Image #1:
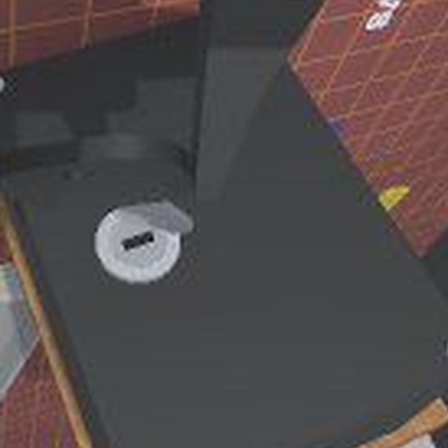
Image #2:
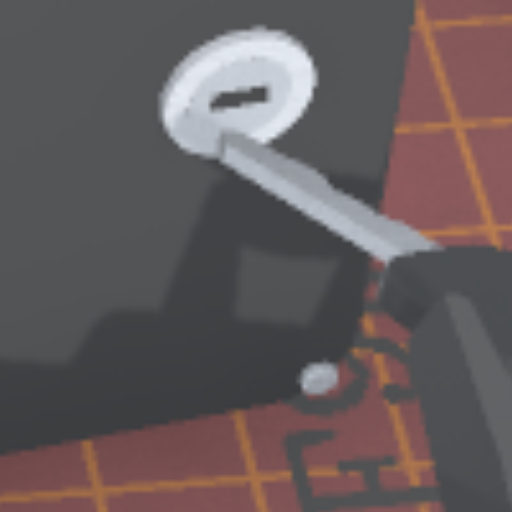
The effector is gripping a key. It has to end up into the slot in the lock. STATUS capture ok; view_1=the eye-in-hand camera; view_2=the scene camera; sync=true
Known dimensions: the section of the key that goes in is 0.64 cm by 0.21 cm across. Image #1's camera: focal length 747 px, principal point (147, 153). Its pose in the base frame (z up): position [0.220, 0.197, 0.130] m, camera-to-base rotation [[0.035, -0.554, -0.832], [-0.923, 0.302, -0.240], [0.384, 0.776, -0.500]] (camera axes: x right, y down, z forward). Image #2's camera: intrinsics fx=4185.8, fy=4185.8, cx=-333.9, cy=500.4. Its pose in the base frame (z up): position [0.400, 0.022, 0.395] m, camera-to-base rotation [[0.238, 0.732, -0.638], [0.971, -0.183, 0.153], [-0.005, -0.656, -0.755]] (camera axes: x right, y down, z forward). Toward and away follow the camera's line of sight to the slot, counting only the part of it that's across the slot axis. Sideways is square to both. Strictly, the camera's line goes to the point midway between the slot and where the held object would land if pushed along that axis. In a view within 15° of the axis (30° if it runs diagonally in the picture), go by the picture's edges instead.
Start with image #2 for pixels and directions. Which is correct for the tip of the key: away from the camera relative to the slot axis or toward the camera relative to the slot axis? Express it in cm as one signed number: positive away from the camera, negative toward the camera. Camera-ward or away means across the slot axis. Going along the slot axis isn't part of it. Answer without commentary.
-0.79
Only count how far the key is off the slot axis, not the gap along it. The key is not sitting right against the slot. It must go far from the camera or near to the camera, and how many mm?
Far from the camera, by 7.9 mm.
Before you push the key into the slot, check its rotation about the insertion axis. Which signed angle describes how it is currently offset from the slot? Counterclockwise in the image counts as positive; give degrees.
-22°
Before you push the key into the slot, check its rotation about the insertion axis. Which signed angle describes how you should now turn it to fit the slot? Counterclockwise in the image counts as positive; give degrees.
+22°
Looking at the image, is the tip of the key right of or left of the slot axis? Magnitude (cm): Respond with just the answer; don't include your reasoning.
left, 0.35 cm
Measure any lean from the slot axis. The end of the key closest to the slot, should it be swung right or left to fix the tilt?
It should be swung right.
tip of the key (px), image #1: (180, 228)
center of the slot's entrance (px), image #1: (138, 240)
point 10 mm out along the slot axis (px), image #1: (139, 218)
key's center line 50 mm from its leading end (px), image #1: (82, 166)
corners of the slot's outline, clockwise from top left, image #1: (120, 241), (150, 230), (155, 240), (125, 251)
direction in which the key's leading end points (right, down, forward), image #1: [0.31, 0.26, 0.92]
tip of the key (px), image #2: (224, 138)
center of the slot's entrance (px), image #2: (239, 98)
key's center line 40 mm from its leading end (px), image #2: (493, 303)
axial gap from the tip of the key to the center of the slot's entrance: 1.15 cm
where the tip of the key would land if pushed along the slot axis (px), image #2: (191, 69)
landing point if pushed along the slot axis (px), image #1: (176, 254)
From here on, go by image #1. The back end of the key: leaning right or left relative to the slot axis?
left
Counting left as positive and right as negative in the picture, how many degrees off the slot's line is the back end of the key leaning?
18°
